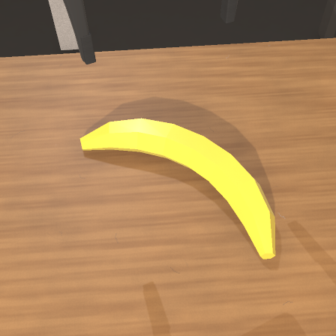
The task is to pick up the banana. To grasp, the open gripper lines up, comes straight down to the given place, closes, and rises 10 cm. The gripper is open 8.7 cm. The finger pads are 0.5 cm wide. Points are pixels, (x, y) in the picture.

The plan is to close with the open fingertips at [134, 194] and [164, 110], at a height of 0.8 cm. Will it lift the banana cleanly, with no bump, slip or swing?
Yes
